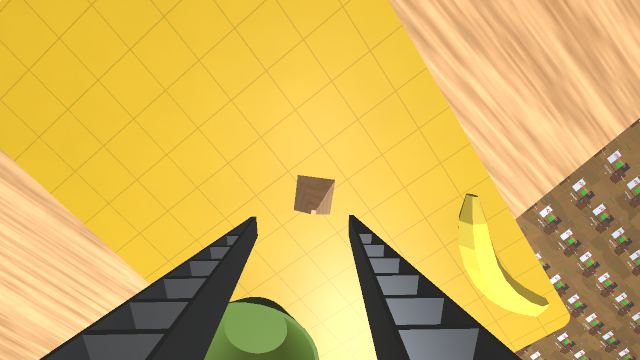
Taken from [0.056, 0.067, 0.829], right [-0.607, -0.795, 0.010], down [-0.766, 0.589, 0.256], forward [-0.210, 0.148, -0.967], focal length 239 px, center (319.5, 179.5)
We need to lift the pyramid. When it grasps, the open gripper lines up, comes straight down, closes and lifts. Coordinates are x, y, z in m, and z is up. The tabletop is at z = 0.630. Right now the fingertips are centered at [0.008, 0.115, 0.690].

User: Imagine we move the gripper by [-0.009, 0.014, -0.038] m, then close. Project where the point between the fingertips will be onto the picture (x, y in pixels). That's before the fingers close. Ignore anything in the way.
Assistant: [298, 222]

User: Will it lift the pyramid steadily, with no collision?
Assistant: No

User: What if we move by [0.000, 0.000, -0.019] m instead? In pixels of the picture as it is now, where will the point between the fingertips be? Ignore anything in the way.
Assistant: [304, 214]

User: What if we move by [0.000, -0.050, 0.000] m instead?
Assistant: [367, 179]

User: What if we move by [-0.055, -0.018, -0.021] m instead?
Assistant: [368, 252]

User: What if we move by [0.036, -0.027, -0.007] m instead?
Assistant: [302, 153]

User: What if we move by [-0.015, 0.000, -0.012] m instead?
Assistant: [317, 233]

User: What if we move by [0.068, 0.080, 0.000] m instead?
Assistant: [135, 218]

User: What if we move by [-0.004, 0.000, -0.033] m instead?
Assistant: [309, 211]

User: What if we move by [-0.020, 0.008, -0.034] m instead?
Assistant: [313, 230]
